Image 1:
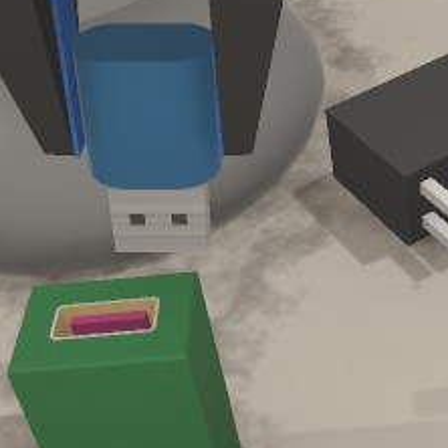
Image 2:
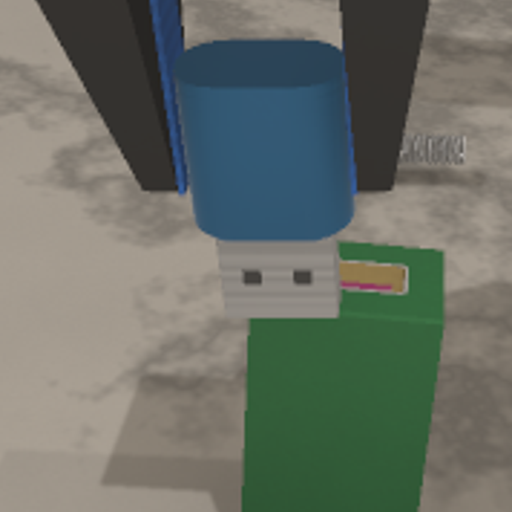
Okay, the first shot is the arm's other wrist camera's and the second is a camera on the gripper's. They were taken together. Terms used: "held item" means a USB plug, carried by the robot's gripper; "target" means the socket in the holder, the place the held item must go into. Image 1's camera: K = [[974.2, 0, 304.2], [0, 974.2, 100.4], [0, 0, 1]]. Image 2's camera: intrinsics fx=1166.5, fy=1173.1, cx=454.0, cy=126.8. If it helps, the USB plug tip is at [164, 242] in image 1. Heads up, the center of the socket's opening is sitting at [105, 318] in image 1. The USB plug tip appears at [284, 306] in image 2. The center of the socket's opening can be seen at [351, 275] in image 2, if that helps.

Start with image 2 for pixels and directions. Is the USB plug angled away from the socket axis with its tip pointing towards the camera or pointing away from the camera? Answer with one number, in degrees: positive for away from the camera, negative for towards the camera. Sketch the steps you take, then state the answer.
Tip at [284, 306]
20 mm back along its center line: [269, 150]
If it were straight, that would be at [293, 145]
The difference has a component of 4.9 px towards the camera
At about 5.11 px/mm, that's 4.9 / 5.11 = 1.0 mm
Its back end leans asin(1.0 / 20) = 3° that way, so its tip points away from the camera
Answer: 3
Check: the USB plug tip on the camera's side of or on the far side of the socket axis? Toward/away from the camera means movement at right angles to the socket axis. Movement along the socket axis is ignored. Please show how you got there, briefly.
Image 2: tip at [284, 306], socket at [351, 275]
Image 1: tip at [164, 242], socket at [105, 318]
Let g be the gap along the axis, d the offset away from image 2's camera, and s the offset to the right in image 2
s ≈ -7.3 mm
In image 2 it looks -3.8 mm out along the axis: 0.81 g + 0.59 d + 0.02 s = -3.8
In image 1 it looks 6.5 mm out along the axis: 0.72 g - 0.66 d + 0.23 s = 6.5
Solving: g = 2.5 mm, d = -9.6 mm
Answer: Camera's side
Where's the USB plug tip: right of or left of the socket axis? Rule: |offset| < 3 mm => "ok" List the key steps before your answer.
Tip at [284, 306], socket at [351, 275]
Gap along the axis ≈ 2.5 mm
Pushed straight in, it lands at [283, 324]
Its miss has a component of 64.5 px left
Scale that way ≈ 8.88 px/mm
Offset = 64.5 / 8.88 = 7.3 mm
Answer: Left
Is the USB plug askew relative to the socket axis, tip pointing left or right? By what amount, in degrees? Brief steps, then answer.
Tip at [284, 306]
20 mm back along its center line: [269, 150]
If it were straight, that would be at [293, 145]
The difference has a component of 23.8 px left
At about 10.13 px/mm, that's 23.8 / 10.13 = 2.3 mm
Its back end leans asin(2.3 / 20) = 7° that way, so its tip points right
Answer: 7° right
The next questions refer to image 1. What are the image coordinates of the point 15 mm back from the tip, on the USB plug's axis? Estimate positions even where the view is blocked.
[154, 148]
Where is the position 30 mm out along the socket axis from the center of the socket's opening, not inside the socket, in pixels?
[40, 125]
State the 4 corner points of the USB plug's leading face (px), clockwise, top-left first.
[121, 231], [211, 231], [208, 253], [115, 253]
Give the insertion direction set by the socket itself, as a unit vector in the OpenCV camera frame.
[0.11, 0.81, 0.57]
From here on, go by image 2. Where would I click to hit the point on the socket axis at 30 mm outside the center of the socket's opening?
[372, 42]
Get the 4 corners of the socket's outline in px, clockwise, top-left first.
[300, 258], [405, 267], [404, 292], [296, 283]
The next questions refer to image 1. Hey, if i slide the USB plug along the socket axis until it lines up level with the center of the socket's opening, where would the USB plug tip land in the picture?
[167, 256]
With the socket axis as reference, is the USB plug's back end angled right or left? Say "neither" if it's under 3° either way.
Right
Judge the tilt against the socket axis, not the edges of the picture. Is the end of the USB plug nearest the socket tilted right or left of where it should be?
left
